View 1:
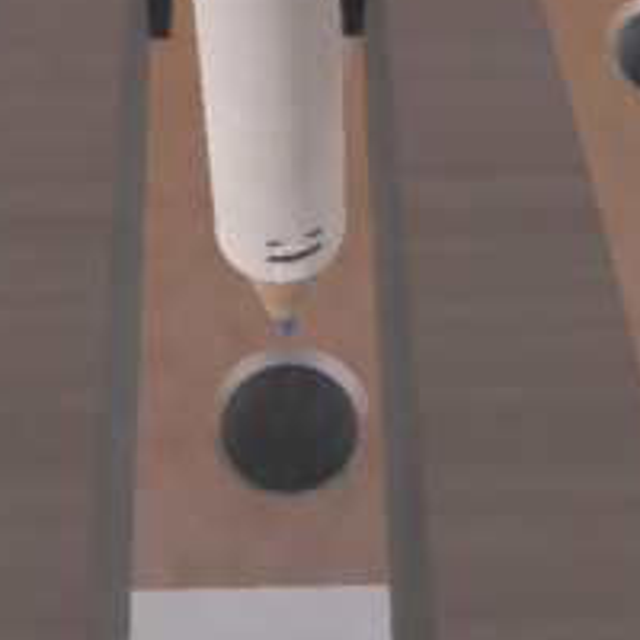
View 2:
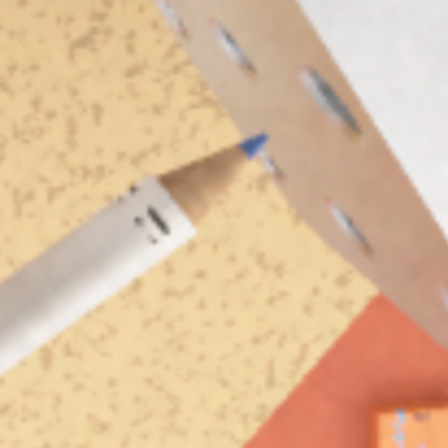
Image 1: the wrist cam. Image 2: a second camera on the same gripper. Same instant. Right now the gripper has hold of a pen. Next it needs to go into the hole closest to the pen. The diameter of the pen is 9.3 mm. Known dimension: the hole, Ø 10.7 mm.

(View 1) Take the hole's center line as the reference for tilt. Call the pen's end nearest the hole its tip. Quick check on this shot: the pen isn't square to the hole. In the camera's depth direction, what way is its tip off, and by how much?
Away from the camera, 3°

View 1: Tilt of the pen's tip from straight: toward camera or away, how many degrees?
Away, 3°

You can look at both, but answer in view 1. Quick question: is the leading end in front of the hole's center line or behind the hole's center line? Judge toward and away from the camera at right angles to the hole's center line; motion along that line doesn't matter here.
behind

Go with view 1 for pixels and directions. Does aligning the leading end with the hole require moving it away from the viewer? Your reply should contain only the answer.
no

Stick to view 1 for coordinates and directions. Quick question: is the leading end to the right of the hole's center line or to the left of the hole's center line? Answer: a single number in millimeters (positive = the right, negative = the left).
-0.3

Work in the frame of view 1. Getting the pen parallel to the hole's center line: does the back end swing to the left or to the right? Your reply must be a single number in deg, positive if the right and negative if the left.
2

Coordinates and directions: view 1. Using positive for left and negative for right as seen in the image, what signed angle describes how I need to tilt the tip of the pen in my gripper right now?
2°
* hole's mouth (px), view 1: (289,419)
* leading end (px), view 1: (287,328)
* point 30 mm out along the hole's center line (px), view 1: (291,183)
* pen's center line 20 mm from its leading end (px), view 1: (278,178)
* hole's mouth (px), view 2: (330,104)
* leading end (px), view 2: (266,135)
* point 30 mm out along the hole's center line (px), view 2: (121,239)
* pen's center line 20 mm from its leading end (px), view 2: (136,229)
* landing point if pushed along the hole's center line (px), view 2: (321,100)
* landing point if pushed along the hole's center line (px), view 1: (286,385)

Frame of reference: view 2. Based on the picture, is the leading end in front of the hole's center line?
no

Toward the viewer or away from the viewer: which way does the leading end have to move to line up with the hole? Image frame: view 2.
toward
